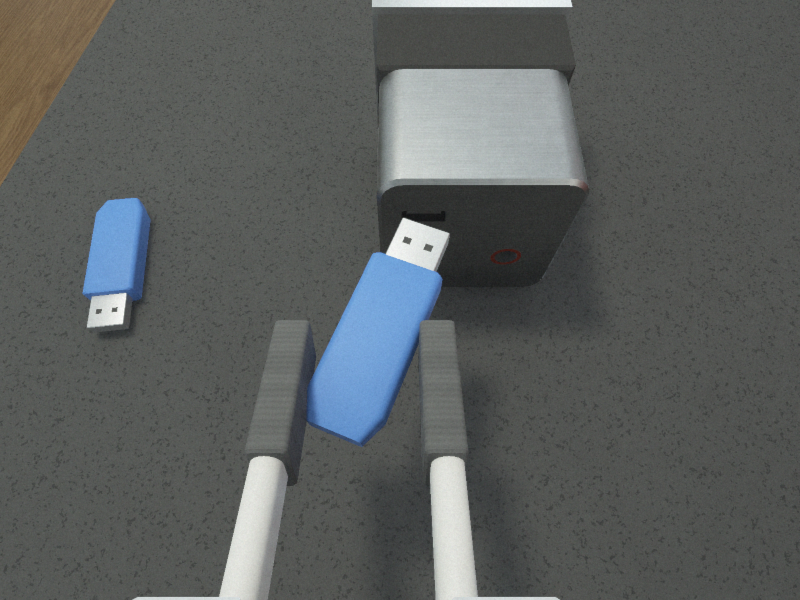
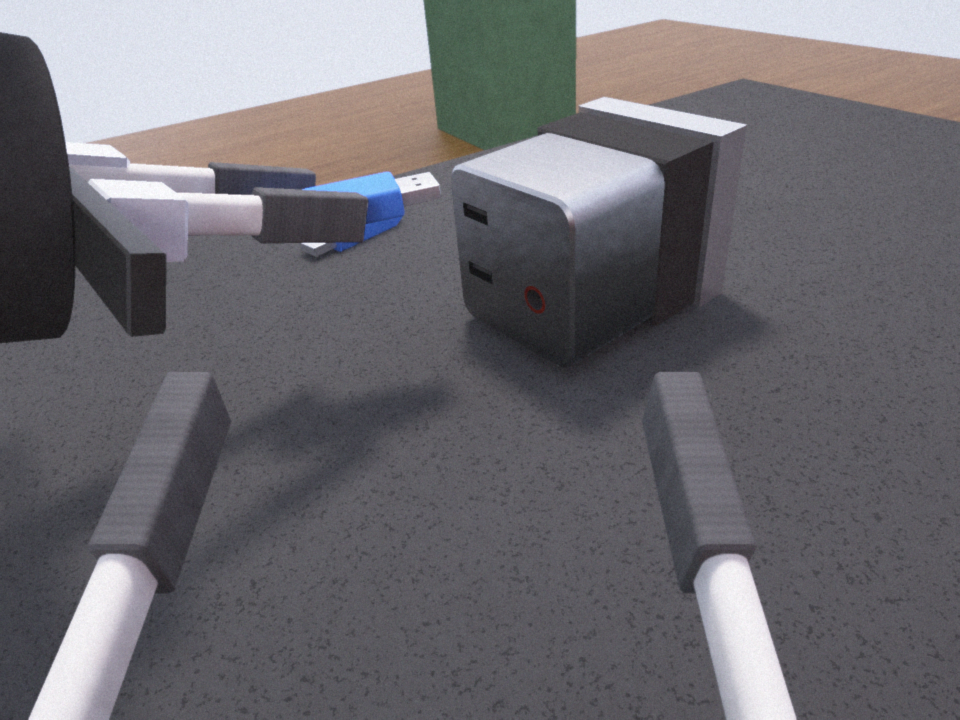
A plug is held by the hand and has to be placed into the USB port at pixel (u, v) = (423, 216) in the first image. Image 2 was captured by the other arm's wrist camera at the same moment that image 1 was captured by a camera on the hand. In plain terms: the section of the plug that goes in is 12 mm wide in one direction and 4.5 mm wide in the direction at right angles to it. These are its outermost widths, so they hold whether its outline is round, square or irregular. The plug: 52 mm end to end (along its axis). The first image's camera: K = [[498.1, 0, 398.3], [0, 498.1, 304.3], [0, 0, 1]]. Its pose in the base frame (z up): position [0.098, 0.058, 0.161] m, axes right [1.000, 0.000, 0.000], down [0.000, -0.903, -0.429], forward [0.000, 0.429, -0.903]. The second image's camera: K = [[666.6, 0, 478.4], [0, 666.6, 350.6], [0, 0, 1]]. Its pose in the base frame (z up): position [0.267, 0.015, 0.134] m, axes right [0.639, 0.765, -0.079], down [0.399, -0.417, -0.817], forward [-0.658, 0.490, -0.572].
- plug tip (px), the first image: (425, 230)
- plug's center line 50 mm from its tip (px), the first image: (338, 424)
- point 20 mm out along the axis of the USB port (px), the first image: (425, 279)
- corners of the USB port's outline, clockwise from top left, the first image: (401, 211), (446, 211), (445, 221), (401, 221)
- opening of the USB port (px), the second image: (475, 213)
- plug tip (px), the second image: (435, 185)
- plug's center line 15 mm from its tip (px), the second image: (387, 195)
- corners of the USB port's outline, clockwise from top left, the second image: (462, 201), (486, 211), (488, 225), (464, 215)
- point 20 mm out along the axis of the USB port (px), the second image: (425, 234)
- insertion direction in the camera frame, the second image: [0.77, -0.42, 0.49]
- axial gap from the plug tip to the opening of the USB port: 14 mm
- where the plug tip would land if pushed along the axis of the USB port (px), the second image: (470, 172)
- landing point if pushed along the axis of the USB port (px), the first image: (424, 184)
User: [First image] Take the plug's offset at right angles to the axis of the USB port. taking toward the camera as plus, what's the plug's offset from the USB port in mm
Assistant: +14 mm
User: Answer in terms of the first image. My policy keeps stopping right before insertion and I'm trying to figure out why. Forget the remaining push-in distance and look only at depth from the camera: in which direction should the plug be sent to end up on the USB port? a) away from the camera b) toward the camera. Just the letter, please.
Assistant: a
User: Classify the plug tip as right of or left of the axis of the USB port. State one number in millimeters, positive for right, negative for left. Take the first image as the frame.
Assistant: 0
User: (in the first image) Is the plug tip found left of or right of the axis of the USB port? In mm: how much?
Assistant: 0 mm
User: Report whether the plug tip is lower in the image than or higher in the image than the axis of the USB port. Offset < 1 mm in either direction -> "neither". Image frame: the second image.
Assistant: higher
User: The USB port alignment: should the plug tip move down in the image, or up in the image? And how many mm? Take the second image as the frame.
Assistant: down, 13 mm
